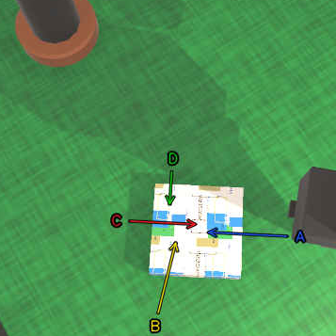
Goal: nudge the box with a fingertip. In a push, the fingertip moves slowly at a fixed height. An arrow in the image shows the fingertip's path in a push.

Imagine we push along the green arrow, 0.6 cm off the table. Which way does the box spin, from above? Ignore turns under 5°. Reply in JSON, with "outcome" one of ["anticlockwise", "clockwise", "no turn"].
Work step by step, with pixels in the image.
The push goes from (171, 171) to (169, 204).
In the image, it goes mostly down.
The center of mass is at (197, 231).
The push's line passes left of the center of mass.
Pushing down, left of the center of mass, turns it counterclockwise.
Answer: {"outcome": "anticlockwise"}
